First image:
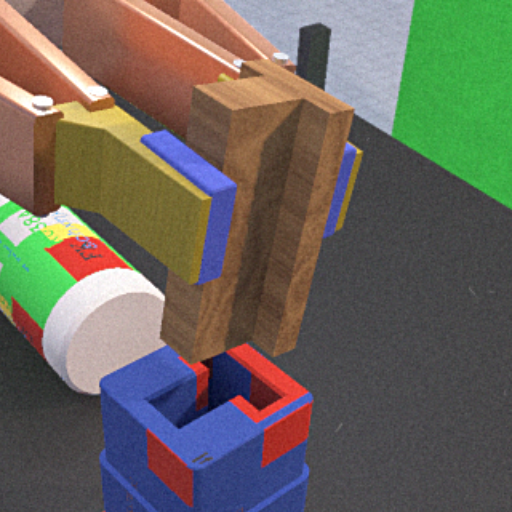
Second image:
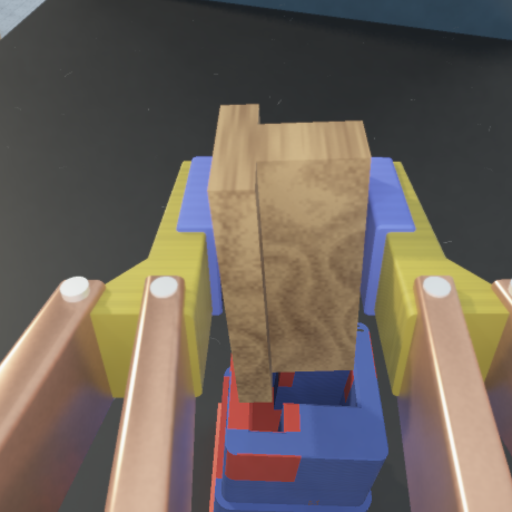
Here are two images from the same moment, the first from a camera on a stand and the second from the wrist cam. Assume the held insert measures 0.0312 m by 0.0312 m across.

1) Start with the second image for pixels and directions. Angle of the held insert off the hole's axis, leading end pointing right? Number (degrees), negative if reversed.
8.1

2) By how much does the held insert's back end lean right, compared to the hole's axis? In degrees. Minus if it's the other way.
-8.1
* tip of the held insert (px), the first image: (218, 335)

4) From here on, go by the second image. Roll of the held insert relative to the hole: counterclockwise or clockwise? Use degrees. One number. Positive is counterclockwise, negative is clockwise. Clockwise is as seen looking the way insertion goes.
0.0
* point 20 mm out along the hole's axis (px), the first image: (207, 336)

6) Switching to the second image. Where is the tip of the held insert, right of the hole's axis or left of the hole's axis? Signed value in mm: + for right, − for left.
-4
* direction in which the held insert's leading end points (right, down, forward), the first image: [-0.20, 0.77, 0.61]
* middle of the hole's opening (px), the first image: (206, 389)

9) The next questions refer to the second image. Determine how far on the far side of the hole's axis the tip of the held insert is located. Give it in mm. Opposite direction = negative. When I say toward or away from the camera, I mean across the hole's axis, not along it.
-2

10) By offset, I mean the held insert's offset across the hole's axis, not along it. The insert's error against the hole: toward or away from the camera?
Toward
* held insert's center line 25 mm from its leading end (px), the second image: (294, 291)
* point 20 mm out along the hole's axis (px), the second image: (314, 342)
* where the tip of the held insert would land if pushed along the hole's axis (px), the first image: (216, 379)
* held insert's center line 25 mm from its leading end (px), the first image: (232, 259)
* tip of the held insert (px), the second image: (296, 350)
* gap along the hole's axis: 17 mm
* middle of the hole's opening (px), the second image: (304, 380)
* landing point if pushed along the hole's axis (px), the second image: (289, 383)
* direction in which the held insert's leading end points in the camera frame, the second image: [0.03, 0.79, 0.61]

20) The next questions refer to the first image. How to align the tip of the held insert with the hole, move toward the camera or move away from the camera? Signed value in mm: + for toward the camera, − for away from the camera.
4

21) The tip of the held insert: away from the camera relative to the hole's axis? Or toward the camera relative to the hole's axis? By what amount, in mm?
4 mm away

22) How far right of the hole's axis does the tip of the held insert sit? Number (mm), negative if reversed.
3

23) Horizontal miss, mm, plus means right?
3 mm
